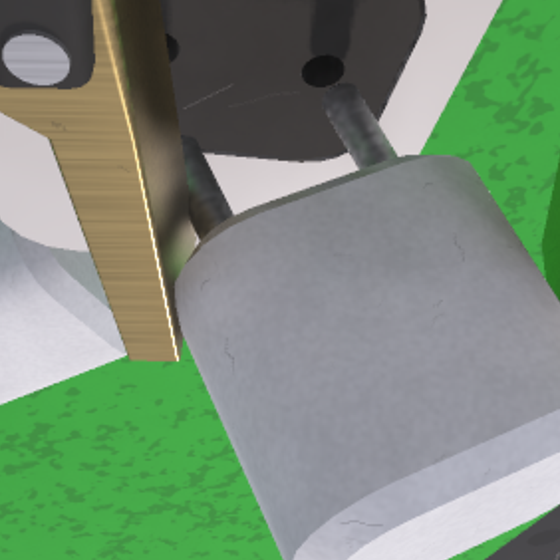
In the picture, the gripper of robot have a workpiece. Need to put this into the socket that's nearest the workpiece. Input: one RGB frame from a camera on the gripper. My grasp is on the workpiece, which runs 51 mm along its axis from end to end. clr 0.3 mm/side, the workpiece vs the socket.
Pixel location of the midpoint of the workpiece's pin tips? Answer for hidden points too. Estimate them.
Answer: (259, 119)

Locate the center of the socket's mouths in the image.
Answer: (242, 60)

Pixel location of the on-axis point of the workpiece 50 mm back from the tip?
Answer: (472, 515)

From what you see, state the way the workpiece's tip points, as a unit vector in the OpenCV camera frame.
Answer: [-0.44, -0.78, 0.44]

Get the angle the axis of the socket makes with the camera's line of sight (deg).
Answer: 44 degrees

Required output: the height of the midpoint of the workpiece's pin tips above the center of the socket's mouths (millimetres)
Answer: 5.5 mm

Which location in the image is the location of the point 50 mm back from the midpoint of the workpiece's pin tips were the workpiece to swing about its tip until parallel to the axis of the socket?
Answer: (340, 541)

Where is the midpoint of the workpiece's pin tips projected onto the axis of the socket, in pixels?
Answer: (248, 96)

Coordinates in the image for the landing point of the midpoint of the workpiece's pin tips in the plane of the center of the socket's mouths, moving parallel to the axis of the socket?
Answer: (252, 84)

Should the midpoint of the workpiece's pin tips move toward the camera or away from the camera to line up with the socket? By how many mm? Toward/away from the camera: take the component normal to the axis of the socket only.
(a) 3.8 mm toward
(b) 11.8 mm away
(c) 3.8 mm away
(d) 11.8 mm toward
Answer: a

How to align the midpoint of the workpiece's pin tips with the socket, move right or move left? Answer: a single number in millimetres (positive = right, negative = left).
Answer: -0.6

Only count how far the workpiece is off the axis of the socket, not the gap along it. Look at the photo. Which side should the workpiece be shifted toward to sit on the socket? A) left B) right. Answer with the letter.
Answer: A

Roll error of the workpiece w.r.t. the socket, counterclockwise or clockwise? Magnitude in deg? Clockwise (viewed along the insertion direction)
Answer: counterclockwise, 18 degrees

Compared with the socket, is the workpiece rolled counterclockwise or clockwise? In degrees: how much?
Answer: counterclockwise, 18 degrees

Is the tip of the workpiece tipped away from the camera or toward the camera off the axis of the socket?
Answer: toward

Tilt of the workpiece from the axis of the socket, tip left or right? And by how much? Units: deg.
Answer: left, 14 degrees

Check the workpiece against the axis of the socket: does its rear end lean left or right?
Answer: right
